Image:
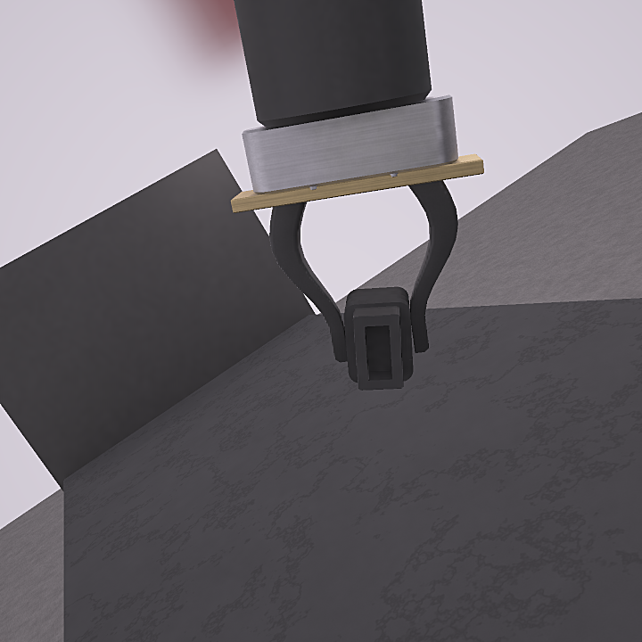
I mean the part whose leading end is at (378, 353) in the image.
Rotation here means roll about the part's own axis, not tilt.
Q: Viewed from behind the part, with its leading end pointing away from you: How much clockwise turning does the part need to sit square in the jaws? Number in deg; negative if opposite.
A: 5
